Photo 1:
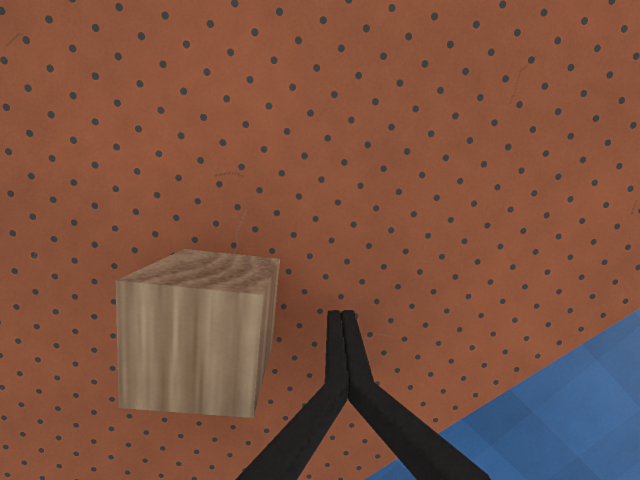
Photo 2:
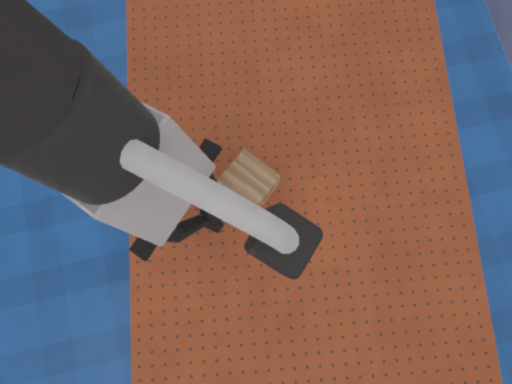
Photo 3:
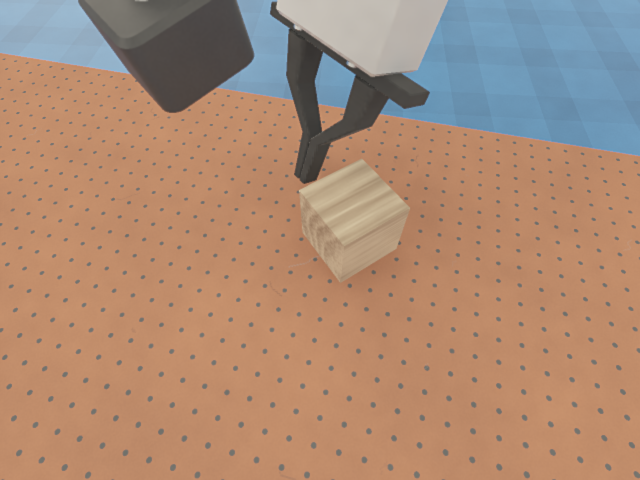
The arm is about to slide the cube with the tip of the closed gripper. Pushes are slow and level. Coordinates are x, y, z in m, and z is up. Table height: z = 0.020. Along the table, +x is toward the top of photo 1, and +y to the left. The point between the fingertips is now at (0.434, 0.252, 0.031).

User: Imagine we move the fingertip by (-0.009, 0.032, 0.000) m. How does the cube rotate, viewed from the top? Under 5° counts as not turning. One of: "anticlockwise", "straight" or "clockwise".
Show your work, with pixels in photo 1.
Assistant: The push goes from (340, 320) to (251, 344).
In photo 1, it goes mostly left.
The center of mass is at (213, 320). Projected to the push's height, it's at (220, 310).
The push's line passes below the center of mass.
Pushing left, below the center of mass, turns it clockwise.
Answer: clockwise
